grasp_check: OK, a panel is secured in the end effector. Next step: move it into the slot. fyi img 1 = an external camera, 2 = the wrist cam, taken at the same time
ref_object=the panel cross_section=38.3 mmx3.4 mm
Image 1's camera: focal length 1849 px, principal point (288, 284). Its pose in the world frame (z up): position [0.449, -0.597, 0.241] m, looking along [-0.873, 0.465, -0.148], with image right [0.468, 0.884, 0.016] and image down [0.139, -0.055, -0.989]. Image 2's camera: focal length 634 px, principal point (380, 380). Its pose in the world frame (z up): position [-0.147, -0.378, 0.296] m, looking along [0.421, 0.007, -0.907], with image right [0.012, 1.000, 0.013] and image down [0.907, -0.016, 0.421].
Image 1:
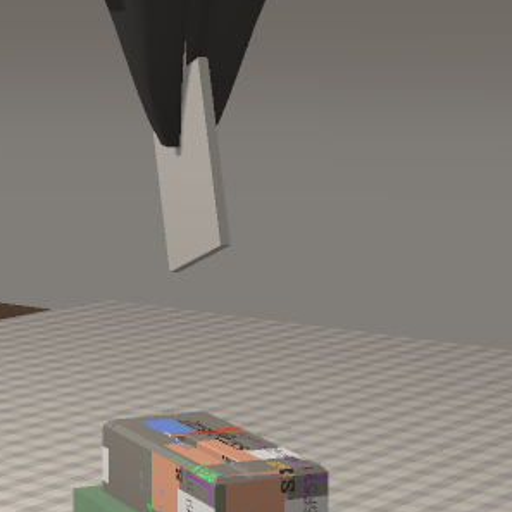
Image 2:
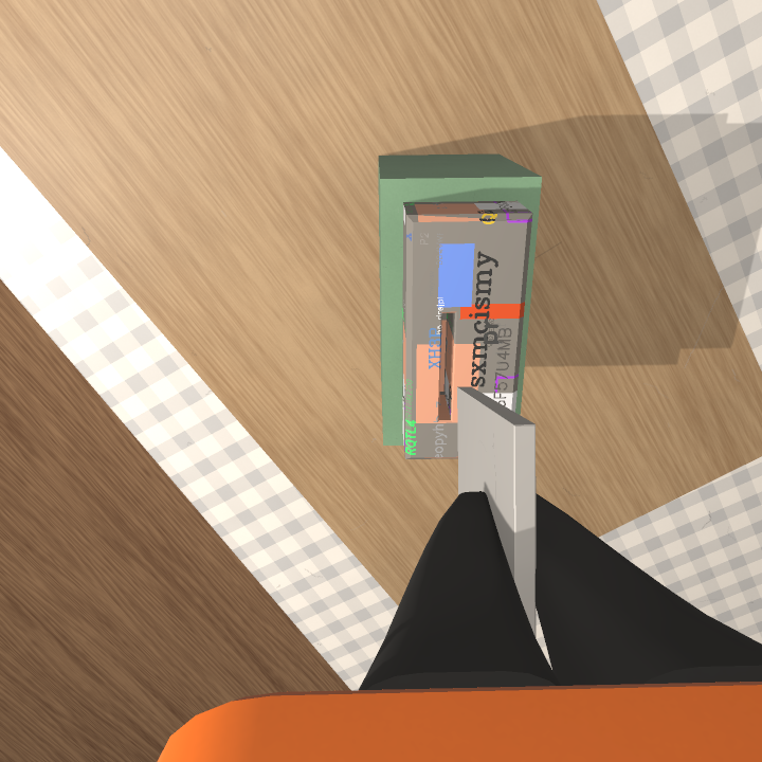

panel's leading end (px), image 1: (199, 259)
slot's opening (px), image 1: (204, 447)
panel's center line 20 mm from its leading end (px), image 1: (191, 196)
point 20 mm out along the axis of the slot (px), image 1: (205, 385)
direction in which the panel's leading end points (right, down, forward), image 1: [0.13, 0.98, -0.16]
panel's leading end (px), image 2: (464, 463)
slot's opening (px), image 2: (446, 369)
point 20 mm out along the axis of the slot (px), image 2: (453, 395)
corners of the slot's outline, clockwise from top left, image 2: (442, 313), (455, 313), (450, 420), (439, 421)
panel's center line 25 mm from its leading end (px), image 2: (484, 490)
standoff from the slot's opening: 59.5 mm
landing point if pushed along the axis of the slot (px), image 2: (441, 367)
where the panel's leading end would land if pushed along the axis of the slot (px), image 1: (197, 448)
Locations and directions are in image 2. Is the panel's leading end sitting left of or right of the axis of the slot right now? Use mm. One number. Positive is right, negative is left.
-1.7
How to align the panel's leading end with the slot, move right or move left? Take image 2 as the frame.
right
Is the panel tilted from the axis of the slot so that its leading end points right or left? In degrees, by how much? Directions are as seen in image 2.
left, 6°
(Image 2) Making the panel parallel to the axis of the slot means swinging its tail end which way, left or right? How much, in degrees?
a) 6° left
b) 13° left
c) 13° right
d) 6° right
a
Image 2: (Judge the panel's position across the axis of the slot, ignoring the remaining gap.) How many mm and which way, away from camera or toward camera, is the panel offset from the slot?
1.3 mm toward the camera.
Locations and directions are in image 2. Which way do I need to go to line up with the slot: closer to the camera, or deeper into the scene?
Deeper into the scene.
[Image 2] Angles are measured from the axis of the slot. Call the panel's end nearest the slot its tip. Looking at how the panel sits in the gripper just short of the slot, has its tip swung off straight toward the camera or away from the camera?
Its tip has swung 19° away from the camera.
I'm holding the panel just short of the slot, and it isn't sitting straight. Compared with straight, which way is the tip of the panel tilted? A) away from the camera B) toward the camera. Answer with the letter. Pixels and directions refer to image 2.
A
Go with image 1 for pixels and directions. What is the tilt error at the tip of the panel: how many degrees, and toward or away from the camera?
18° toward the camera
